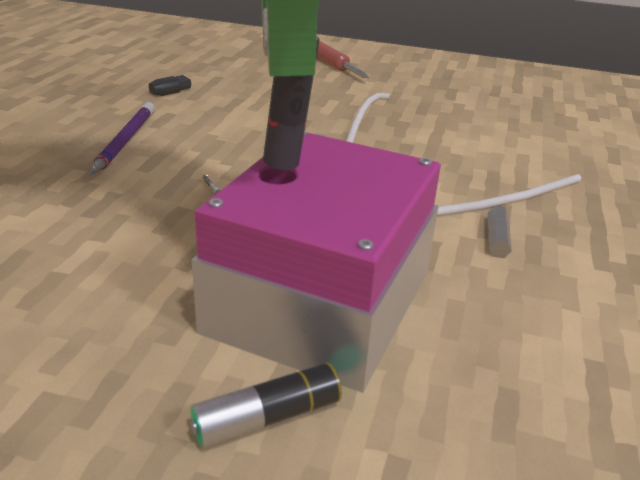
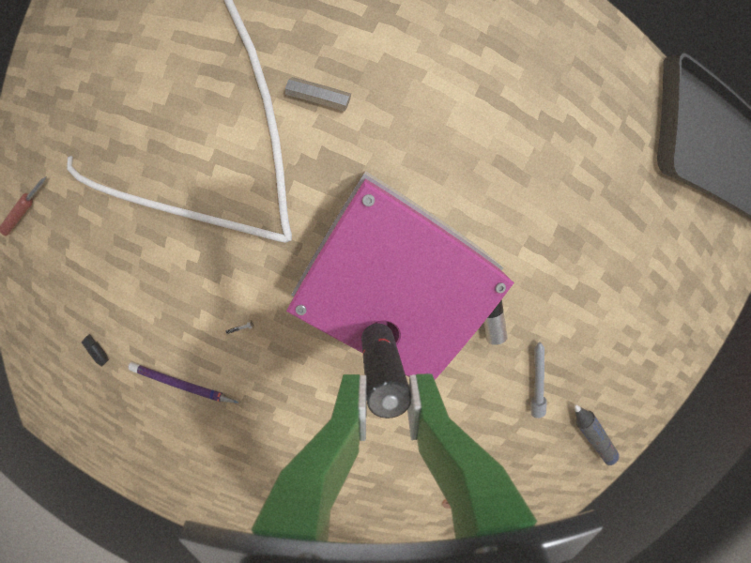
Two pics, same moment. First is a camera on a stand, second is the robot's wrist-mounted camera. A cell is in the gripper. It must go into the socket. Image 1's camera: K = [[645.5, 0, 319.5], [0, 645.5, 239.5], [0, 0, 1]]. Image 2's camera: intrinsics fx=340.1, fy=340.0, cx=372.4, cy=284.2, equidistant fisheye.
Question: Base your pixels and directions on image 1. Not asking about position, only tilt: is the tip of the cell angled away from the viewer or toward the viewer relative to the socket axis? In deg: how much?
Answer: away, 2.9°

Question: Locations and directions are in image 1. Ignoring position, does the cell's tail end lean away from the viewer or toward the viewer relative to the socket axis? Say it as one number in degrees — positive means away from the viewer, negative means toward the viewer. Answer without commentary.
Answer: -2.9

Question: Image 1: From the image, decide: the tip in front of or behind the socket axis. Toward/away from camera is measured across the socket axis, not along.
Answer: behind

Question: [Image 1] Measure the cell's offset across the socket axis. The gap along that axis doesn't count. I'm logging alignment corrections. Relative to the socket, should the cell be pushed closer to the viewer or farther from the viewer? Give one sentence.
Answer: It should be pushed closer to the viewer.

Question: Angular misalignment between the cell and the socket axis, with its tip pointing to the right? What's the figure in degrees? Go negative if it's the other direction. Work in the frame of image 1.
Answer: -6.5
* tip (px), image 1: (280, 161)
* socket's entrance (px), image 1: (277, 174)
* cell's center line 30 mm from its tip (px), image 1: (291, 89)
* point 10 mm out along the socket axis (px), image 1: (277, 151)
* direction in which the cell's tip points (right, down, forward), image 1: [-0.16, 0.80, 0.58]
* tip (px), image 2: (377, 337)
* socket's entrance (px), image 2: (383, 336)
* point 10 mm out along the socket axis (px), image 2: (384, 347)
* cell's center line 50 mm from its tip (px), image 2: (389, 401)
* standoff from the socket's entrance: 4.2 mm
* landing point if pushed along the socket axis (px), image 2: (377, 333)
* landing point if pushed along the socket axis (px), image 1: (280, 171)
